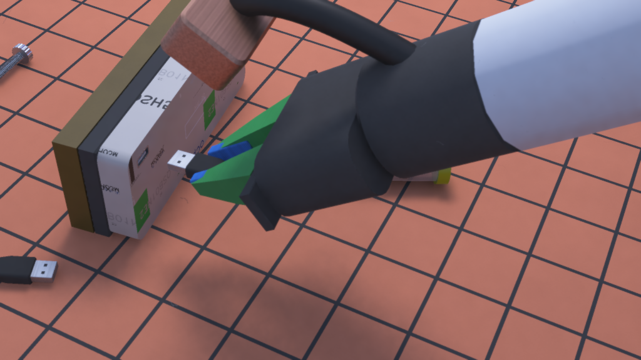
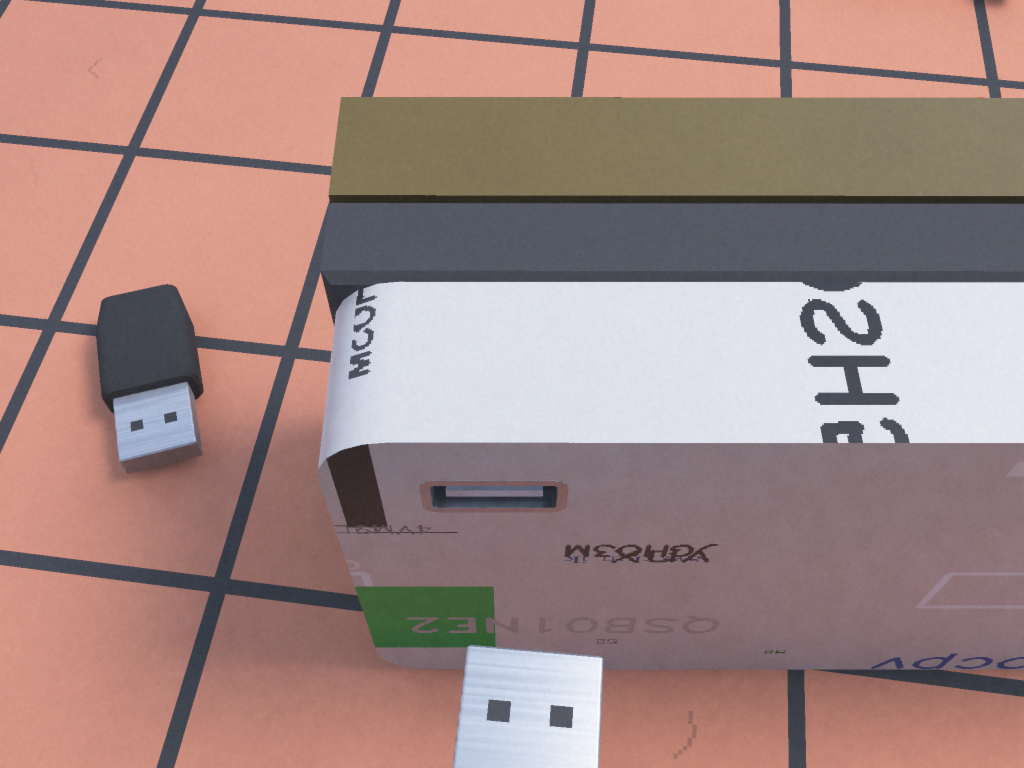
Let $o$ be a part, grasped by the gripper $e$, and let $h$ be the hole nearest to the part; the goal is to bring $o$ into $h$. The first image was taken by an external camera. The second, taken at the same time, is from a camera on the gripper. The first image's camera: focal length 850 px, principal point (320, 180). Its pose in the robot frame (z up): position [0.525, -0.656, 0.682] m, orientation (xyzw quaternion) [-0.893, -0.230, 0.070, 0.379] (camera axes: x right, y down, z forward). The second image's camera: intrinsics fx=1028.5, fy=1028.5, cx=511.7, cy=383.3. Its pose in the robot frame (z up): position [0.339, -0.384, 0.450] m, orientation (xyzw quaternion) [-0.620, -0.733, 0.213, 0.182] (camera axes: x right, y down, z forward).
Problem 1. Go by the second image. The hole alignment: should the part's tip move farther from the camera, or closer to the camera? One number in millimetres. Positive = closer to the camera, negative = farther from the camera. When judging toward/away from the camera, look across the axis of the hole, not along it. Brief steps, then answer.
The second image: tip at (534, 659), hole at (494, 496)
The first image: tip at (173, 159), hole at (143, 156)
Let g be the gap along the axis, d the offset away from the second image's camera, and s the offset to the right in the second image
s ≈ 3.8 mm
In the second image it looks 14.4 mm out along the axis: 0.9 g + 0.44 d - 0.01 s = 14.4
In the first image it looks -2.9 mm across the axis (down is positive): 0.68 d - 0.74 s = -2.9
Solving: g = 16.1 mm, d = -0.1 mm
=> -0.1

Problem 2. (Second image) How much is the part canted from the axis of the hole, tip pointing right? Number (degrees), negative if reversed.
5

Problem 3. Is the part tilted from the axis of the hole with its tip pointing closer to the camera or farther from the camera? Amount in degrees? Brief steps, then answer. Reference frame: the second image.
If it were straight, the part would be seen about 72° from end-on
It's seen about 68° from end-on
Its back end leans 72 - 68 = 4° closer to the camera, so its tip points farther from the camera
=> 4 deg farther

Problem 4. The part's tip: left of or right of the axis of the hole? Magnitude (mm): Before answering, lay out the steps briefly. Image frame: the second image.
Tip at (534, 659), hole at (494, 496)
Gap along the axis ≈ 16.2 mm
Pushed straight in, it lands at (532, 495)
Its miss has a component of 38.5 px right
Scale that way ≈ 10.22 px/mm
Offset = 38.5 / 10.22 = 3.8 mm
=> 3.8 mm right

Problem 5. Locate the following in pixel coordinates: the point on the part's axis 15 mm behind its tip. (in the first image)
(197, 166)

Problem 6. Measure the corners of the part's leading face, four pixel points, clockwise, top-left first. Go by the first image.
(178, 149), (179, 155), (168, 169), (166, 163)

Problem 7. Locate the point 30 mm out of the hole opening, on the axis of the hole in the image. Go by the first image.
(193, 170)

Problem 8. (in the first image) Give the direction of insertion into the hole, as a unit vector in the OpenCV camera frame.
[-0.95, -0.25, 0.19]

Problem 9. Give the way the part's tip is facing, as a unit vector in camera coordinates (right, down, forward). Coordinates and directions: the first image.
[-0.92, -0.26, 0.30]

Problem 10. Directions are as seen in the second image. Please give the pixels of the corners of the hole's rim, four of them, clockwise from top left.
(429, 485), (558, 485), (556, 507), (432, 507)

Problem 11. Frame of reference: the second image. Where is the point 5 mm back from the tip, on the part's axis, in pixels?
(530, 714)

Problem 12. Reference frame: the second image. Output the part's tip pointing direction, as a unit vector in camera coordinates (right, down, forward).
[0.09, -0.80, 0.60]

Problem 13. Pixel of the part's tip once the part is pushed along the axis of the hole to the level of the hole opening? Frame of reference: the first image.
(146, 152)

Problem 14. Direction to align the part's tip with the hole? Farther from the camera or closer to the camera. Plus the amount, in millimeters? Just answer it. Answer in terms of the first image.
2.4 mm closer

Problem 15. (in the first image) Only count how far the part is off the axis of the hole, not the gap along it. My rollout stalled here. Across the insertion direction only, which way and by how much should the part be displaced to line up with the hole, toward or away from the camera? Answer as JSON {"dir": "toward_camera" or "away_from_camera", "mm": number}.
{"dir": "toward_camera", "mm": 2.4}
